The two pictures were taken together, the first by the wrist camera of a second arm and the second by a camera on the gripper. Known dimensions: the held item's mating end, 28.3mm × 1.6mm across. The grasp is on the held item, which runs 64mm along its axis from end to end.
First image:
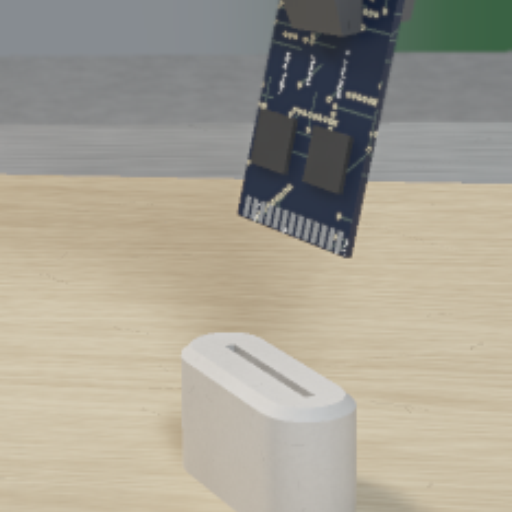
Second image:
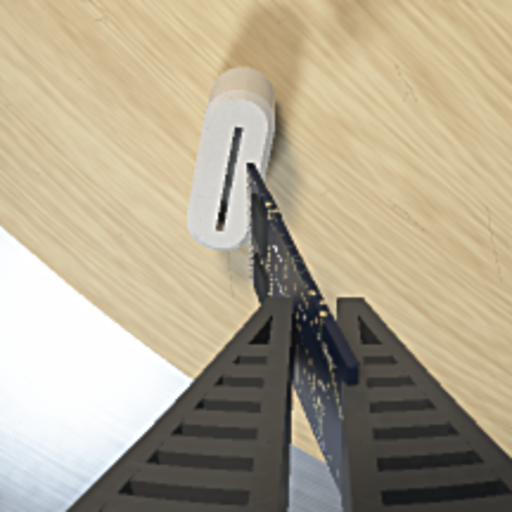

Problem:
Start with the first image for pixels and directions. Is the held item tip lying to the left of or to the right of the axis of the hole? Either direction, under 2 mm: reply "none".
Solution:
right

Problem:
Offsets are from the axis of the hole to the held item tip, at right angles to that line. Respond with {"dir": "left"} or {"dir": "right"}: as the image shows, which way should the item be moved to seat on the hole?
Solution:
{"dir": "left"}

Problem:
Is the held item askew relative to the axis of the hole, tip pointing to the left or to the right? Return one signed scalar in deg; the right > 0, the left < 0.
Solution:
-11

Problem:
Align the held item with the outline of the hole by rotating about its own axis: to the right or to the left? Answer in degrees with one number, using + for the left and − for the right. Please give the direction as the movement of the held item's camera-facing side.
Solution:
11

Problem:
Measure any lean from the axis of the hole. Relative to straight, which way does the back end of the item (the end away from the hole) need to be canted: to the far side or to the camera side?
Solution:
Camera side

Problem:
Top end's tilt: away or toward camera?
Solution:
away

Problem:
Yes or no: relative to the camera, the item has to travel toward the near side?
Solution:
Yes

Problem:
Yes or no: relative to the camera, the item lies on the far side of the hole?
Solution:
Yes
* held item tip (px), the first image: (292, 236)
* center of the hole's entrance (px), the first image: (268, 369)
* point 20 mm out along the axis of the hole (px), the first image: (267, 257)
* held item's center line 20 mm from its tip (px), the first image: (315, 122)
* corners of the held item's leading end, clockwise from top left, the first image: (236, 215), (243, 215), (351, 258), (344, 258)
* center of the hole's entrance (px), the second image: (228, 181)
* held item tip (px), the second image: (251, 221)
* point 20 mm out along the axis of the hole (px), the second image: (223, 218)
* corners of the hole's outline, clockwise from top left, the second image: (234, 126), (243, 128), (223, 231), (215, 230)
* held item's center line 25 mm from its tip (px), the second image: (279, 286)
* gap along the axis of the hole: 22.6 mm
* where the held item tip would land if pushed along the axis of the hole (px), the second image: (253, 179)
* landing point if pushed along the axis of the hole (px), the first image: (292, 361)

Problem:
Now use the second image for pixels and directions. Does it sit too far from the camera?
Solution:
No.

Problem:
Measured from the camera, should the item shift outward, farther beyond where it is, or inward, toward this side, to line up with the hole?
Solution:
Outward
